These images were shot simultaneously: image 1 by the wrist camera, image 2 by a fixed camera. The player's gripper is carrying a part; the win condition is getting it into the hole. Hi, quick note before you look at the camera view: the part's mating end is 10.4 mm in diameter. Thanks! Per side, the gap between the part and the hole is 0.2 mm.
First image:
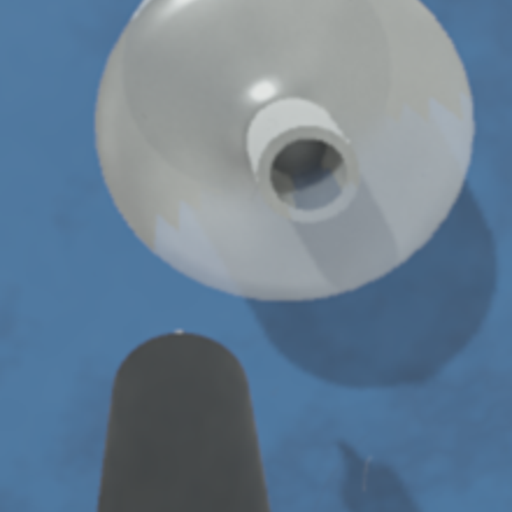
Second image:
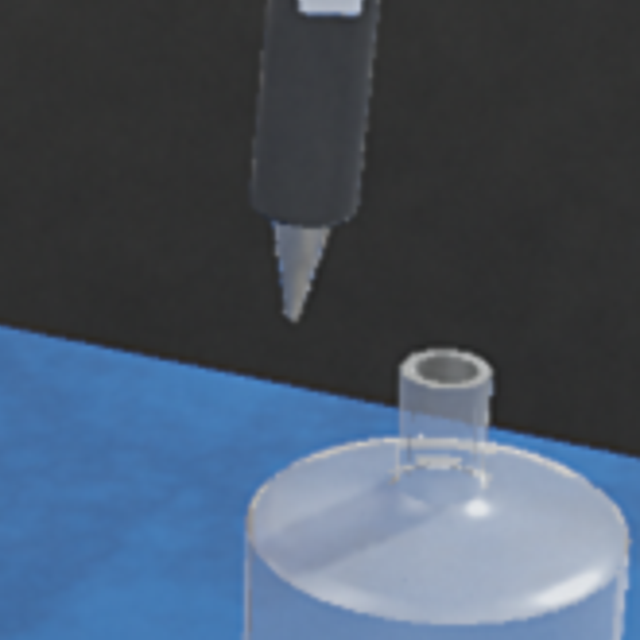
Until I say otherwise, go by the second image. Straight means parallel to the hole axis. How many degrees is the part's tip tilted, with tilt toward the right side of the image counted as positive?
-3°
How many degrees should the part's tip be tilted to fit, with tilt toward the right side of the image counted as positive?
3°
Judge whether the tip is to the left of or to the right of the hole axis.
Left
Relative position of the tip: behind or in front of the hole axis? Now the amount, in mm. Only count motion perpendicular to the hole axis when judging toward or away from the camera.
17.6 mm behind
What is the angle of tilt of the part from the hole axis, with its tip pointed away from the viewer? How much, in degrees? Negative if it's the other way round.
1
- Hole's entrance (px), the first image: (308, 174)
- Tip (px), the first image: (179, 336)
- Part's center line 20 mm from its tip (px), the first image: (180, 392)
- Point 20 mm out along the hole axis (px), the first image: (328, 217)
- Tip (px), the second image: (292, 317)
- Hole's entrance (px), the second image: (446, 369)
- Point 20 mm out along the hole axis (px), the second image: (453, 256)
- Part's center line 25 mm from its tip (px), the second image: (305, 180)
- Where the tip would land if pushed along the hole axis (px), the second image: (292, 318)
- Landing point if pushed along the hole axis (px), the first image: (179, 335)
